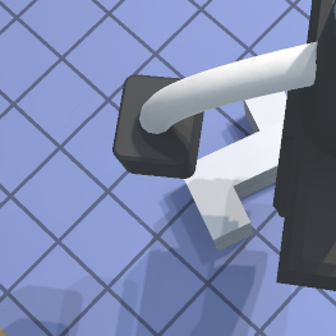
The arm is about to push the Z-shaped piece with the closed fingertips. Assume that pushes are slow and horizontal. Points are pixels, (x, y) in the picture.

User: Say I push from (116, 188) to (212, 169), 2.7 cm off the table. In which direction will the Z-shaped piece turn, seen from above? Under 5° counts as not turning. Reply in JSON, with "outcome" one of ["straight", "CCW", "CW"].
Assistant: {"outcome": "straight"}

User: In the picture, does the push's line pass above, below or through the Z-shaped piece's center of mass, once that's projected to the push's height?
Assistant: Through it

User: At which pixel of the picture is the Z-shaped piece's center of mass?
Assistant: (248, 166)

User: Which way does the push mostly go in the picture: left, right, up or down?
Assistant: right
